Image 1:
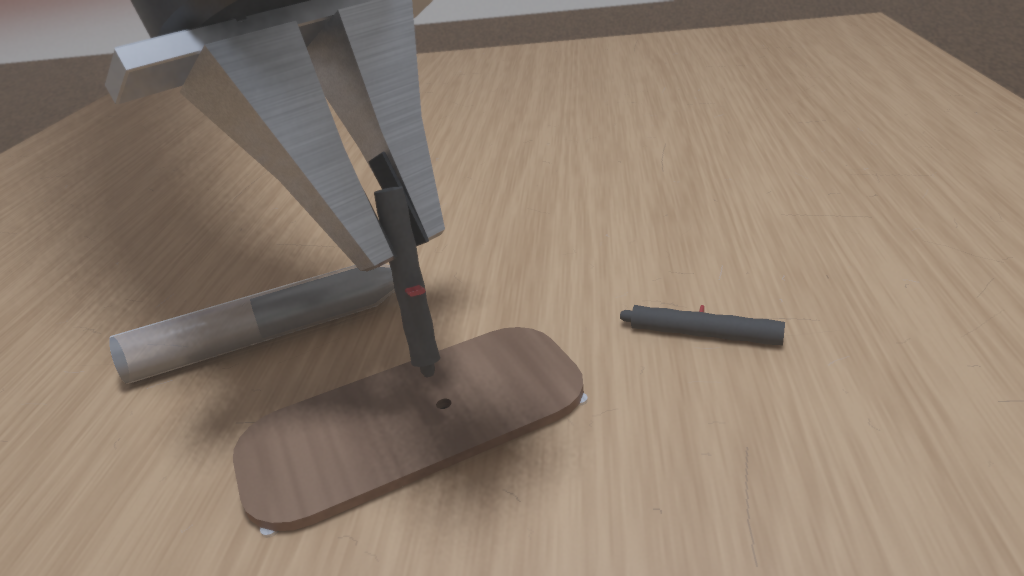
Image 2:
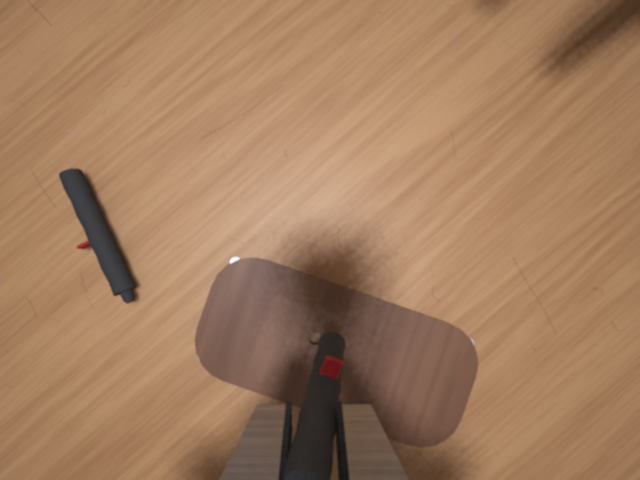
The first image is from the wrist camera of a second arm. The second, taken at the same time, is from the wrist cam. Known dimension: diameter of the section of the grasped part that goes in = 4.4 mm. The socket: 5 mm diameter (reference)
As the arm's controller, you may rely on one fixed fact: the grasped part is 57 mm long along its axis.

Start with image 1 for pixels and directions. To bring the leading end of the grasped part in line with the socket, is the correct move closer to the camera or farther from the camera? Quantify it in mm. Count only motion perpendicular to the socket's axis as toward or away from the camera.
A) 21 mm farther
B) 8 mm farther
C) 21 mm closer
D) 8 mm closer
B
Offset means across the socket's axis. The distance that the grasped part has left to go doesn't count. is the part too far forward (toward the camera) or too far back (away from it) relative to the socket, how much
too far forward, 8 mm
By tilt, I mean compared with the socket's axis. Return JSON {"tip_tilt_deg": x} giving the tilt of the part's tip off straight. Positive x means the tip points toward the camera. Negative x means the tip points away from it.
{"tip_tilt_deg": 16}
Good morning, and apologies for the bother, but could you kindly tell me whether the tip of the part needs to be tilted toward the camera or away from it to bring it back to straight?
Away
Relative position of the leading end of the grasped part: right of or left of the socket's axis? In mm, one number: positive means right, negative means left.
-3
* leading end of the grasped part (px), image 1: [429, 375]
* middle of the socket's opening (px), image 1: [443, 403]
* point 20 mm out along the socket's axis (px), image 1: [433, 354]
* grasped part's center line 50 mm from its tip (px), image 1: [393, 212]
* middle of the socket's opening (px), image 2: [315, 338]
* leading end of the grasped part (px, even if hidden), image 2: [333, 336]
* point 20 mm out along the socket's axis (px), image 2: [315, 353]
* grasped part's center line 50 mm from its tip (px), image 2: [310, 457]
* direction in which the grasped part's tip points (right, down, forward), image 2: [0.14, -0.23, 0.96]
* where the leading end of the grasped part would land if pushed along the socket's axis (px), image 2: [330, 325]
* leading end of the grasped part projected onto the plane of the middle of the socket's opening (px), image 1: [439, 421]
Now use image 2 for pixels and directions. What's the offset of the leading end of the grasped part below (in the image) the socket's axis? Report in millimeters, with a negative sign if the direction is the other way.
-5
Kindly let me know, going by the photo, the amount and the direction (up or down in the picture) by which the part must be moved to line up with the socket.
Down, 5 mm
